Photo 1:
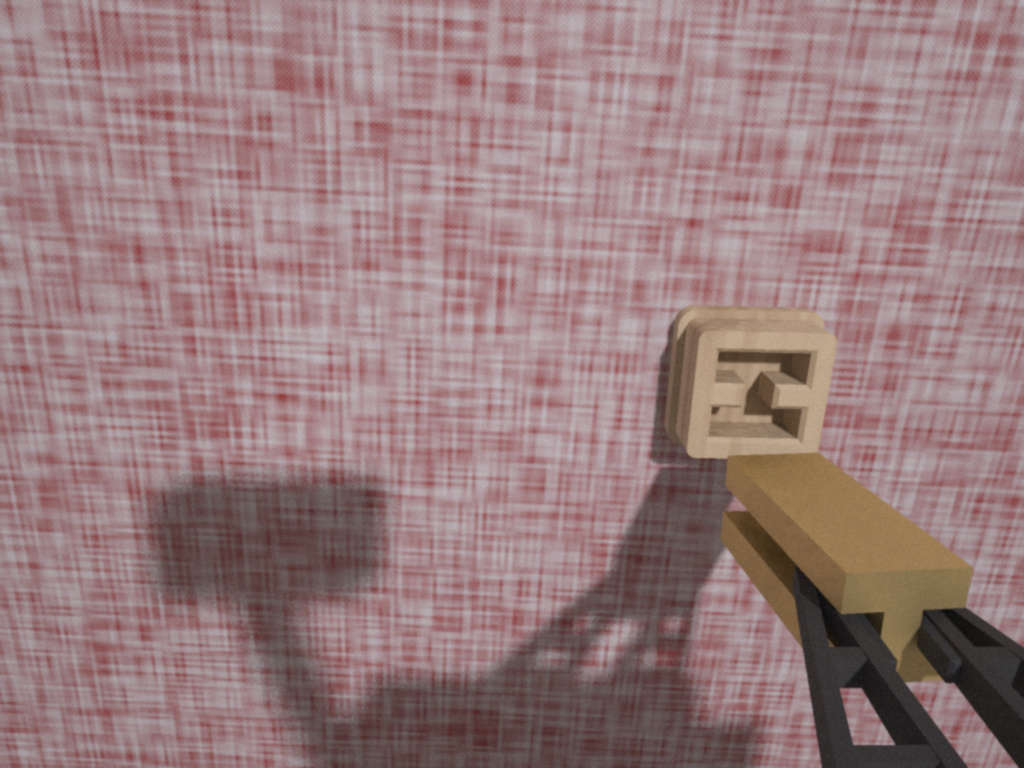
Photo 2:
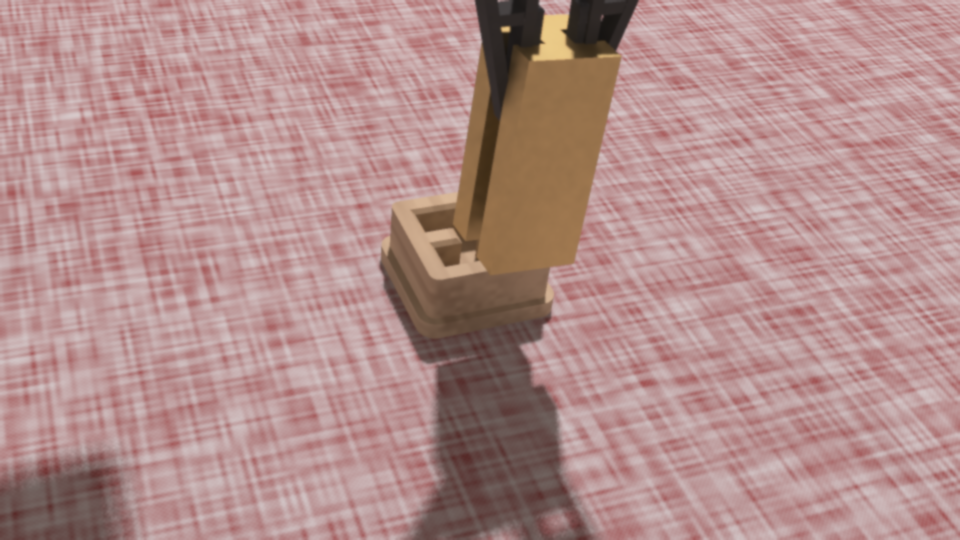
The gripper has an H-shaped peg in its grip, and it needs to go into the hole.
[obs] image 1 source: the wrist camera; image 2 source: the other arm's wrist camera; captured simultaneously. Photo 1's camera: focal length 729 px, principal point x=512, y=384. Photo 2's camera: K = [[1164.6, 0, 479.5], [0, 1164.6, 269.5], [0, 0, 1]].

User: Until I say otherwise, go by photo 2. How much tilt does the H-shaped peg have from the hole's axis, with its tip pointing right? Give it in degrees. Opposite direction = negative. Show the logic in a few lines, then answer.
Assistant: Tip at x=512, y=243
30 mm back along its center line: x=536, y=122
If it were straight, that would be at x=529, y=127
The difference has a component of 6.4 px right
At about 4.9 px/mm, that's 6.4 / 4.9 = 1.3 mm
Its tail end leans asin(1.3 / 30) = 2° that way, so its tip points left
So: -2
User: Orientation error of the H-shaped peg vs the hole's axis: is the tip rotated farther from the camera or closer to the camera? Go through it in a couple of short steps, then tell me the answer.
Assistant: Tip at x=512, y=243
30 mm back along its center line: x=536, y=122
If it were straight, that would be at x=529, y=127
The difference has a component of 7.3 px farther from the camera
At about 2.6 px/mm, that's 7.3 / 2.6 = 2.8 mm
Its tail end leans asin(2.8 / 30) = 5° that way, so its tip points closer to the camera
So: closer
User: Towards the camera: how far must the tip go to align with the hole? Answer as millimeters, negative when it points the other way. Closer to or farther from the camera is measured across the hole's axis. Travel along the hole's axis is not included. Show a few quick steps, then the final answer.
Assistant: Photo 2: tip at x=512, y=243, hole at x=470, y=230
Photo 1: tip at x=768, y=496, hole at x=760, y=397
Let g be the gap along the axis, d the offset away from photo 2's camera, and s the offset to the right in photo 2
s ≈ 9.9 mm
In photo 2 it looks -1.9 mm out along the axis: 0.8 g + 0.61 d - 0.01 s = -1.9
In photo 1 it looks -13.1 mm across the axis (right is positive): 0.96 d + 0.3 s = -13.1
Solving: g = 10.5 mm, d = -16.7 mm
So: -16.7
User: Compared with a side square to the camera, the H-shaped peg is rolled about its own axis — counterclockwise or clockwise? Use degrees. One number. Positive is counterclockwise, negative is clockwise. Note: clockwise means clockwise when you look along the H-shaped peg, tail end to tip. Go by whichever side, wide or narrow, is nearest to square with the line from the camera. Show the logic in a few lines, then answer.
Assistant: Across its tip, its midline runs from x=471, y=248 to x=553, y=238
Square to the camera, that would run from x=467, y=235 to x=557, y=252
So it's rolled about 31° counterclockwise
So: 31
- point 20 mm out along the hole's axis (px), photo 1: x=792, y=432
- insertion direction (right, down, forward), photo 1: [0.00, -0.33, 0.94]
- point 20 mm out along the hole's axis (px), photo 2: x=478, y=159
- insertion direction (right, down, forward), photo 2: [-0.09, 0.77, 0.63]
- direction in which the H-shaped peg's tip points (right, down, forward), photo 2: [-0.14, 0.82, 0.56]
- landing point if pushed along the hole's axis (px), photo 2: x=507, y=280
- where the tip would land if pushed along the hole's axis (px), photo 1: x=753, y=475
